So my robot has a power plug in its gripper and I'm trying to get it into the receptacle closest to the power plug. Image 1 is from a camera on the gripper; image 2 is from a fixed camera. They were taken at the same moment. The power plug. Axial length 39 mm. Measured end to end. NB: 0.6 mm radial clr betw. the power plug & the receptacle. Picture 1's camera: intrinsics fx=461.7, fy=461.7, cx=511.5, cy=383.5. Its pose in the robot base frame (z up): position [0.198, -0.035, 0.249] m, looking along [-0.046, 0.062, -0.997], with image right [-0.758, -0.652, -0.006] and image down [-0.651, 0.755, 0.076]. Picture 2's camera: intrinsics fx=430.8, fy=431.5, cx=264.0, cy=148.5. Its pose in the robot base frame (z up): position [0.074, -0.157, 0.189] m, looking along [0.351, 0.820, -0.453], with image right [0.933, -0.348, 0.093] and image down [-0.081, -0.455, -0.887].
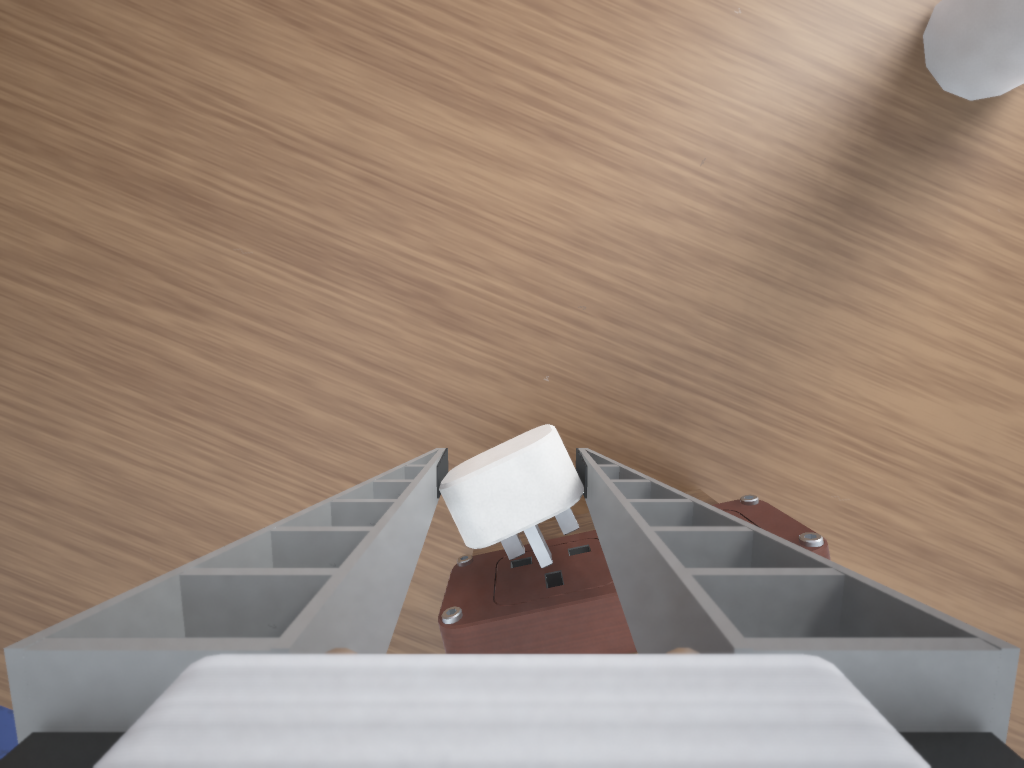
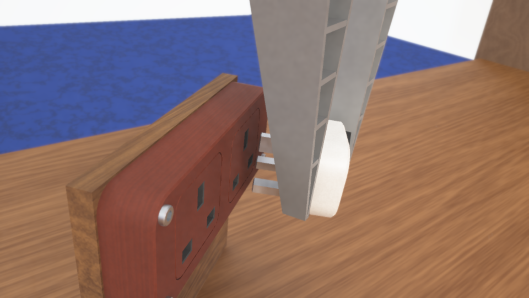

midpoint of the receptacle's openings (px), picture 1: (552, 568)
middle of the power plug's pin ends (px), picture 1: (546, 553)
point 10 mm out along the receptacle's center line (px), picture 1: (546, 541)
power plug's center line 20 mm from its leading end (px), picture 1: (521, 501)
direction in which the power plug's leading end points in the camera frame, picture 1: [0.43, 0.90, 0.01]
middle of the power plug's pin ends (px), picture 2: (257, 155)
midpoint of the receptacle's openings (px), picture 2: (244, 153)
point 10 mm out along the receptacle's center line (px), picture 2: (264, 158)
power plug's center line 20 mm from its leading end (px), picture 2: (298, 162)
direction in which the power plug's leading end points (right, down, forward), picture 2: [-0.99, -0.16, -0.02]
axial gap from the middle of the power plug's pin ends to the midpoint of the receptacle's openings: 5.8 mm
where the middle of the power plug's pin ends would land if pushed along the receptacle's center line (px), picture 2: (245, 153)
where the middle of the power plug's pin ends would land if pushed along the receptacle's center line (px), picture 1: (549, 568)
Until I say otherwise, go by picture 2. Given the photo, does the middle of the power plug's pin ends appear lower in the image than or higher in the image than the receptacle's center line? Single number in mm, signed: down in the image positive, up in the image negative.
-0.4
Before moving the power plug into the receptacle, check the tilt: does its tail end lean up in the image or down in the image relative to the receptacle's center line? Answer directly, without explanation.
up
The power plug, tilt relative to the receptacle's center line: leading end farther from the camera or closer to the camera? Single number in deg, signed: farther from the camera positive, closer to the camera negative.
-13.0
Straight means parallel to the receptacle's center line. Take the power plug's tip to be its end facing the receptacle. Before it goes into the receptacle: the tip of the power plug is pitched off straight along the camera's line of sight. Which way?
Toward the lens
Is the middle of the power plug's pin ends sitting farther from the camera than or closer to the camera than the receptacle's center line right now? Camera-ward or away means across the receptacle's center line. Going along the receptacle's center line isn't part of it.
farther
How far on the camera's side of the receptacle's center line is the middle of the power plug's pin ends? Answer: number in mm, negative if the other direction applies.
-0.9
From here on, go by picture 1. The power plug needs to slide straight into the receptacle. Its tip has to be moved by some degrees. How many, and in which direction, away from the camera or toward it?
3.6 degrees, away from the camera.
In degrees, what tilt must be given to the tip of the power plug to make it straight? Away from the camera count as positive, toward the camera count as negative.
+3.6°
